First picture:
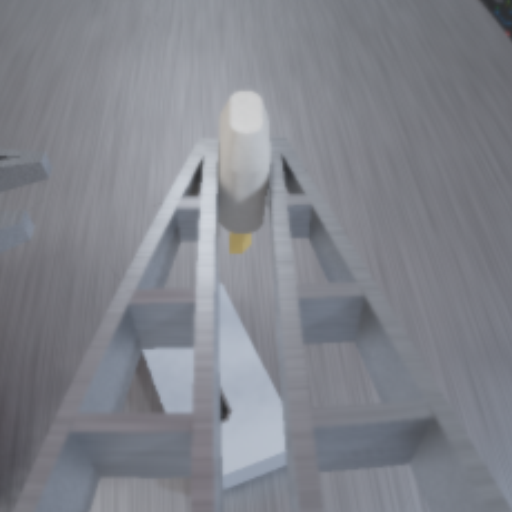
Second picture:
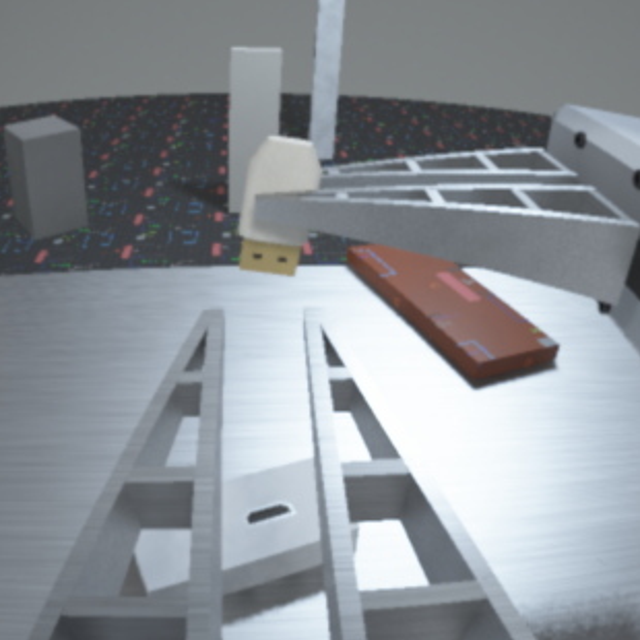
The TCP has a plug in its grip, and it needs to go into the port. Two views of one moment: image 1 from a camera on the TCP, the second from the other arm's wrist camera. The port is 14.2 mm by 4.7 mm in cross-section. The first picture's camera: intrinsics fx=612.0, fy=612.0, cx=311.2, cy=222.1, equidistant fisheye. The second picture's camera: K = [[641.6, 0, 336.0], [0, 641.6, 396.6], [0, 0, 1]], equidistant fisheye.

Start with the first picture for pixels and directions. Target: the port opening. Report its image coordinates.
(215, 400)
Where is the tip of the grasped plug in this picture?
(239, 226)
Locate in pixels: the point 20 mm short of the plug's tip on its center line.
(242, 163)
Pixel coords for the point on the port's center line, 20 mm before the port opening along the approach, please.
(210, 368)
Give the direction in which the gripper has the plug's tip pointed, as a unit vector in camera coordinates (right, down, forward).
[-0.12, 0.59, 0.80]
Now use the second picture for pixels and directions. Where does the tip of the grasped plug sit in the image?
(267, 270)
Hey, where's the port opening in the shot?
(268, 513)
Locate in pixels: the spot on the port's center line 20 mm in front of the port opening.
(267, 466)
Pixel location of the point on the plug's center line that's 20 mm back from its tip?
(280, 194)
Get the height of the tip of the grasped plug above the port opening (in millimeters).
77
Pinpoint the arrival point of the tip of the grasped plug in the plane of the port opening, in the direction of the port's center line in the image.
(265, 490)
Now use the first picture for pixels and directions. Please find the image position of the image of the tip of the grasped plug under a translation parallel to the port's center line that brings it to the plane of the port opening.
(247, 397)
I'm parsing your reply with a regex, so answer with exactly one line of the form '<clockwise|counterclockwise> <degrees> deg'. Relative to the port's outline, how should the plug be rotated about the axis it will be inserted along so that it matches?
counterclockwise 21 deg
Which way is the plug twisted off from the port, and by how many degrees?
Clockwise, 21°
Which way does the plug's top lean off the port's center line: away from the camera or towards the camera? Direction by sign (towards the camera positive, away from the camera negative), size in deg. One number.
+8
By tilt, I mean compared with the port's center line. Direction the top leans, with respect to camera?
Toward the camera.
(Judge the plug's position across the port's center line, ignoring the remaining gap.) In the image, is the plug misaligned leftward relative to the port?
No
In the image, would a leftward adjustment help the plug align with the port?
Yes
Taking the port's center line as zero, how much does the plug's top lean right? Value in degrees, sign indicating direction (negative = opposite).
+2
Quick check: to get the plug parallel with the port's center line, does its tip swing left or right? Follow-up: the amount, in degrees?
2° right
